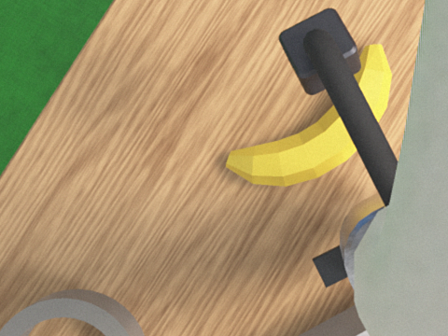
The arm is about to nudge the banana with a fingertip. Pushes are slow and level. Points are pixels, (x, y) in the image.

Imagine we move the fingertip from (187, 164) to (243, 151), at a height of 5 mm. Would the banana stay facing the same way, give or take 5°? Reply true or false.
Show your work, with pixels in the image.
In the image, it goes mostly right.
The center of mass is at (324, 131).
The push's line passes through the center of mass.
Pushing right, through the center of mass, slides it with almost no turn.
Answer: true
